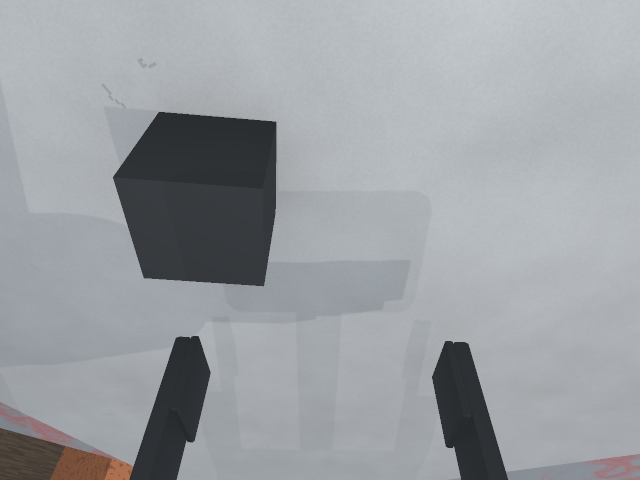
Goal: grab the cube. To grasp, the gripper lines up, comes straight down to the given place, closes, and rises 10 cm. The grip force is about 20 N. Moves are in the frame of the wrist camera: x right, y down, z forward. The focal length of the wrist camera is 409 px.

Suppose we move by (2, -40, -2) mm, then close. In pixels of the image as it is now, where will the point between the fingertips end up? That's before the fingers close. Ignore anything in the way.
(327, 226)

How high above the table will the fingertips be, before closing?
9 mm

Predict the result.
A finger hits the cube on the way in.
